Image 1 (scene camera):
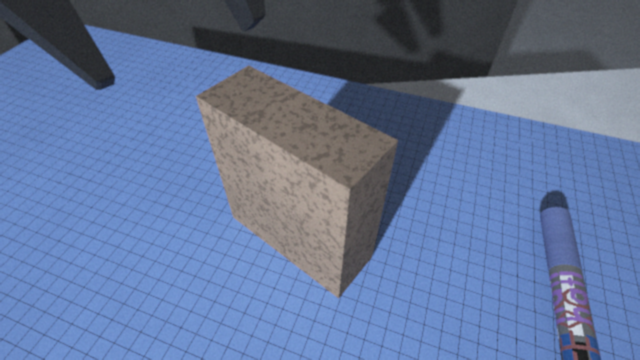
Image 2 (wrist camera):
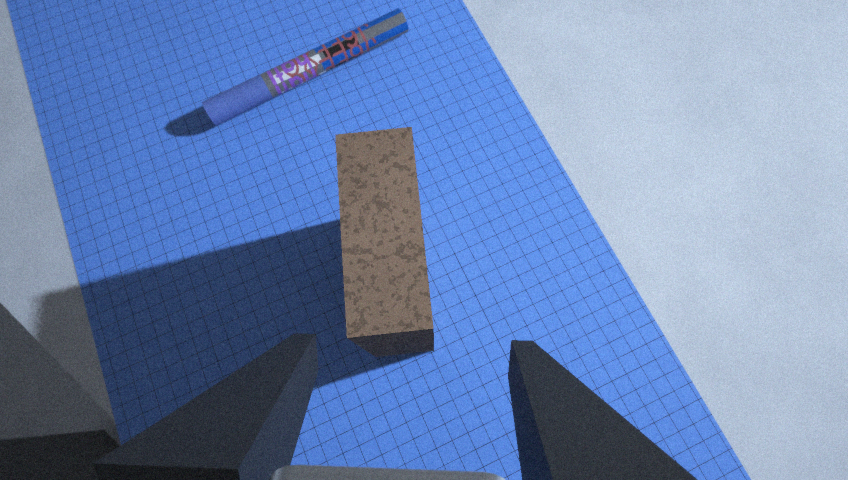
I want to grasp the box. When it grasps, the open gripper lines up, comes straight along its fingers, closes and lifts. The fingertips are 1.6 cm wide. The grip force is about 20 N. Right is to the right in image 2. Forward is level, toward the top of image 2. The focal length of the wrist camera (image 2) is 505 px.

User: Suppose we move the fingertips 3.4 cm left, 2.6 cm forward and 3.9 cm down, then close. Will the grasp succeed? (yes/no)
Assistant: no
